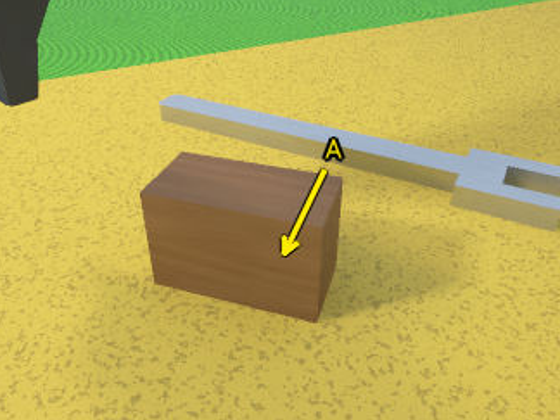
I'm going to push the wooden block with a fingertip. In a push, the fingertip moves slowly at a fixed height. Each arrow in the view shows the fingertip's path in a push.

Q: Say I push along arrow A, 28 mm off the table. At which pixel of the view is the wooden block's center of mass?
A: [245, 232]

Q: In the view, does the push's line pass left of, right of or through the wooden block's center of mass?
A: Right of it

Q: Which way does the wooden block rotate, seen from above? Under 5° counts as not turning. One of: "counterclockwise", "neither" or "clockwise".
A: clockwise
